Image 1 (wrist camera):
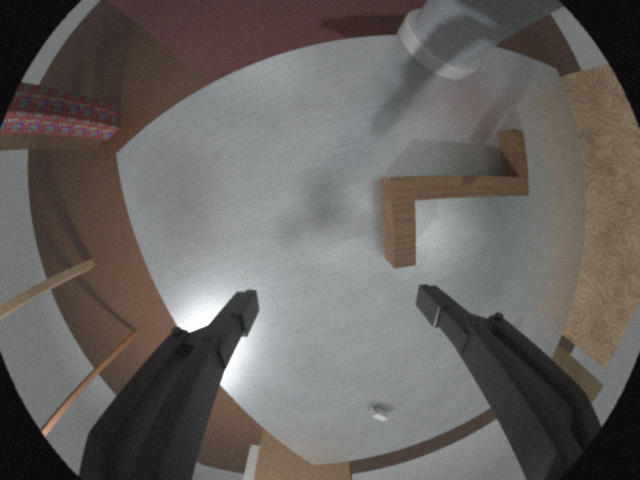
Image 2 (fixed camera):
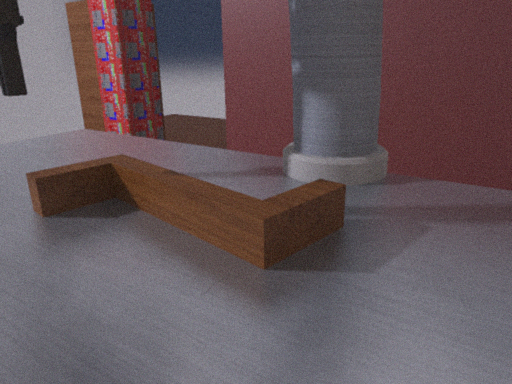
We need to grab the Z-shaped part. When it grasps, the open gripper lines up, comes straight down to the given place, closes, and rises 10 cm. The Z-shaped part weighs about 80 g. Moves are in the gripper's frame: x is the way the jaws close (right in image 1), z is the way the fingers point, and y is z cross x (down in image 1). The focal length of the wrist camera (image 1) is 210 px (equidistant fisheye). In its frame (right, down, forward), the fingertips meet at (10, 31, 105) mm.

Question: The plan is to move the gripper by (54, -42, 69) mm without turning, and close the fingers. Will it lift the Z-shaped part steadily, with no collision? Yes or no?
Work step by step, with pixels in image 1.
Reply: Open fingertips: (345, 206) and (441, 208)
Their height above the table: 8 mm
Way in: clear.
The fingers overlap it by 18 mm from their tips.
Width at the pads: 18 mm
Once gripped, the pads press on it head-on.
Weight: about 80 g
Center of mass: (469, 186), 78 mm horizontally from the middle of where it's gripped
The pads can hold that.
Answer: Yes

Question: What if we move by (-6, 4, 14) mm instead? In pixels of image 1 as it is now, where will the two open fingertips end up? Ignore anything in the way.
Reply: (255, 294) and (397, 290)

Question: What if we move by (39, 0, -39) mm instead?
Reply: (339, 353) and (510, 319)
